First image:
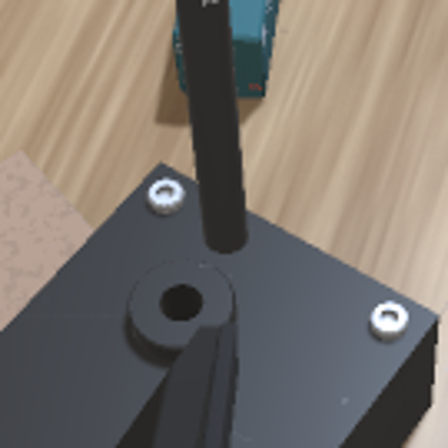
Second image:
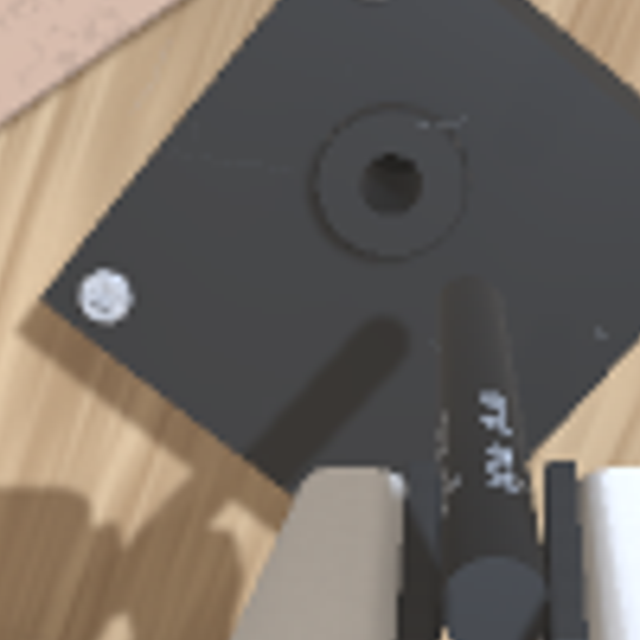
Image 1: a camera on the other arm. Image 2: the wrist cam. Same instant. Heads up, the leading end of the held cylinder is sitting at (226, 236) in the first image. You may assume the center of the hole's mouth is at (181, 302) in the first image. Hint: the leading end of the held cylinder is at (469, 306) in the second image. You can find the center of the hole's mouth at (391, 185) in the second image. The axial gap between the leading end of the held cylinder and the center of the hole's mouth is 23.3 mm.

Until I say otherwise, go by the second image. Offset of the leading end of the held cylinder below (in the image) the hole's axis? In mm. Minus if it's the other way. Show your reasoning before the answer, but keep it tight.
Leading end at (469, 306), hole at (391, 185)
Gap along the axis ≈ 23.3 mm
Pushed straight in, it lands at (469, 240)
Its miss has a component of 55.5 px toward the bottom of the picture
Scale that way ≈ 9.2 px/mm
Offset = 55.5 / 9.2 = 6.0 mm
=> 6.0

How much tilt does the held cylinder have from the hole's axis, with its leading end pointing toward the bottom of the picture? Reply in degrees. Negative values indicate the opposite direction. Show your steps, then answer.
Leading end at (469, 306)
50 mm back along its center line: (483, 470)
If it were straight, that would be at (470, 529)
The difference has a component of 58.5 px toward the top of the picture
At about 13.58 px/mm, that's 58.5 / 13.58 = 4.3 mm
Its rear end leans asin(4.3 / 50) = 5° that way, so its leading end points toward the bottom of the picture
=> 5

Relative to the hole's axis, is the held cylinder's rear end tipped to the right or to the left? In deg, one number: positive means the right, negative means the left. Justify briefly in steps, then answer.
Leading end at (469, 306)
50 mm back along its center line: (483, 470)
If it were straight, that would be at (470, 529)
The difference has a component of 13.1 px to the right
At about 14.89 px/mm, that's 13.1 / 14.89 = 0.9 mm
Its rear end leans asin(0.9 / 50) = 1° that way, so its leading end points to the left
=> 1
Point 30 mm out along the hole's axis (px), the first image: (157, 175)
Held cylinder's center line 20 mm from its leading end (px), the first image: (215, 128)
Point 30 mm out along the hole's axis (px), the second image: (377, 265)
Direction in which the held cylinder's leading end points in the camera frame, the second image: [-0.03, -0.16, 0.99]
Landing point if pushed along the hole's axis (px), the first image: (238, 331)
